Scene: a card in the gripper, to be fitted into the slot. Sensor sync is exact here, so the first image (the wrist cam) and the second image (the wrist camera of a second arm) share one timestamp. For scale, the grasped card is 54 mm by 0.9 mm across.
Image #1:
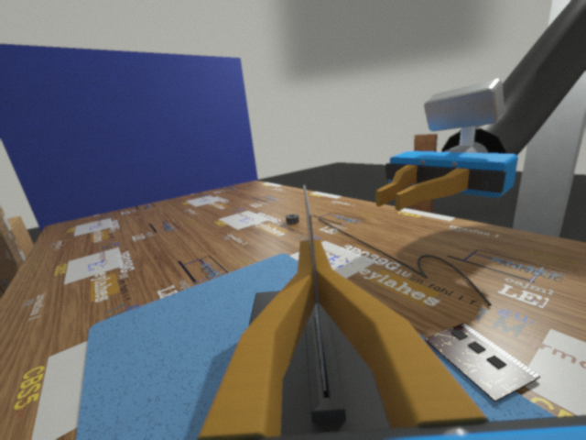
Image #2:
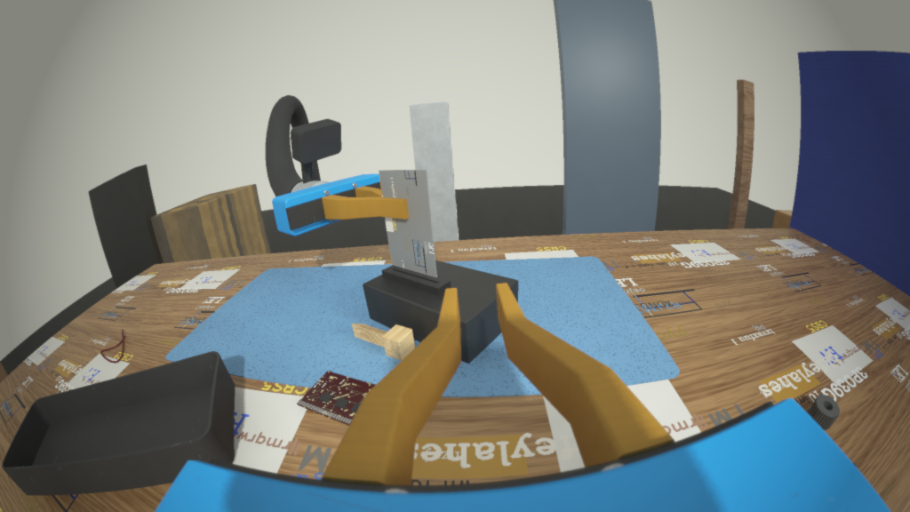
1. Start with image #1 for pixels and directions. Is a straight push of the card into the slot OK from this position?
Yes. It's lined up and straight, so push it straight in.
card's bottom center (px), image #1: (319, 346)
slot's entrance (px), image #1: (320, 350)
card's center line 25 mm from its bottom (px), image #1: (316, 308)
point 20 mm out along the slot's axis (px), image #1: (318, 321)
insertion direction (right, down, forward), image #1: [0.10, 0.94, 0.32]
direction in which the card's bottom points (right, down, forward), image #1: [0.10, 0.94, 0.32]
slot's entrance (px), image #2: (413, 274)
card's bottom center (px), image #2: (413, 270)
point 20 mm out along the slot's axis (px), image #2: (410, 253)
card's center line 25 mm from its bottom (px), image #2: (409, 243)
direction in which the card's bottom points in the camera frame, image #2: [0.07, 0.92, 0.39]
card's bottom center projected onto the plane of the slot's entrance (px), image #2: (413, 274)
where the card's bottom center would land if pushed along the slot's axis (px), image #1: (319, 350)
